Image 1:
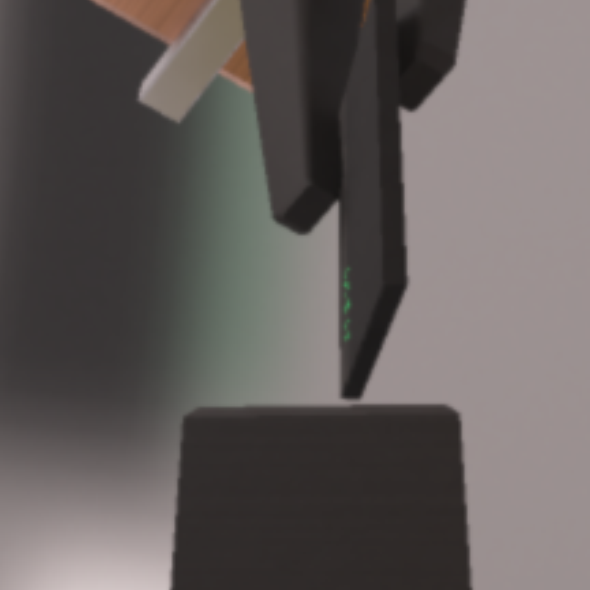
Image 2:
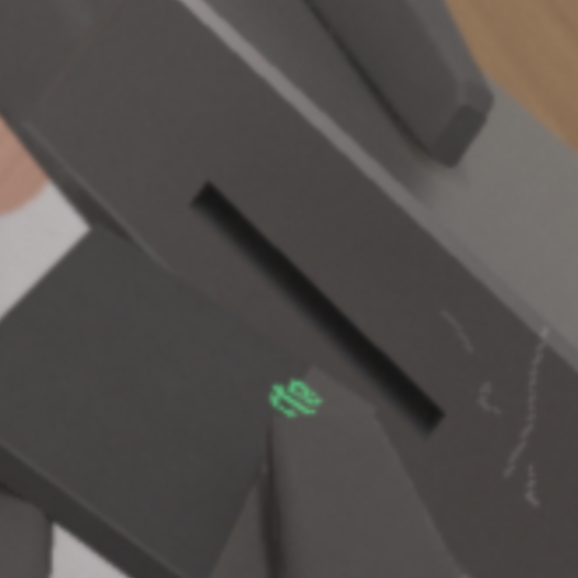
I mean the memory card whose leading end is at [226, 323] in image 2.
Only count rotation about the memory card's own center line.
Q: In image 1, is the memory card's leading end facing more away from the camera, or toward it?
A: toward

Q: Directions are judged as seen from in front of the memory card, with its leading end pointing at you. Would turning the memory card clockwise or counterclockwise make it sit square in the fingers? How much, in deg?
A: 27° clockwise

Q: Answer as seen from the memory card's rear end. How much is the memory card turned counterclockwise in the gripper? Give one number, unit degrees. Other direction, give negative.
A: -27

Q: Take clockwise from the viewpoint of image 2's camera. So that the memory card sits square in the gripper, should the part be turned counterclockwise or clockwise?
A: counterclockwise

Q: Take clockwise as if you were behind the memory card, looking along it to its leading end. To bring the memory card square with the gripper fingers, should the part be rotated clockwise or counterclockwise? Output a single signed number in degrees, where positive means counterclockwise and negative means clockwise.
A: 27
